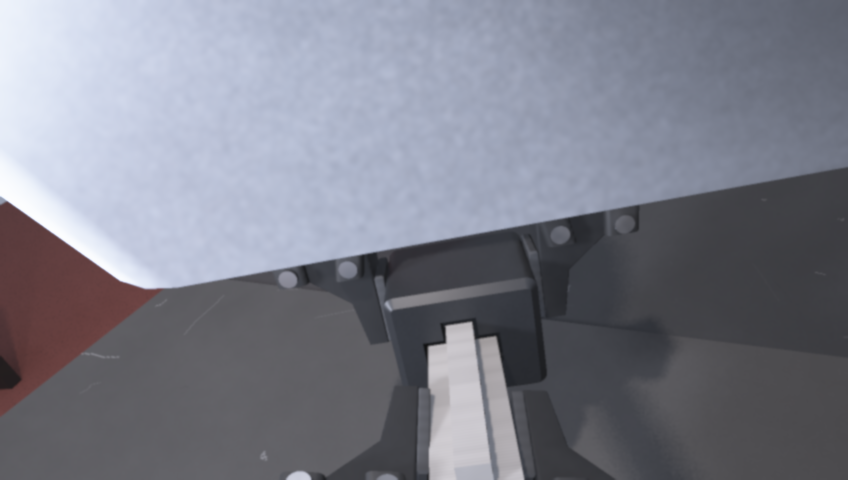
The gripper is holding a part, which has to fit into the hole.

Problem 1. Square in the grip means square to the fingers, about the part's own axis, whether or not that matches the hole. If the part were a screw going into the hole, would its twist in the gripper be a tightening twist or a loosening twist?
It would be a loosening twist of 13 degrees.
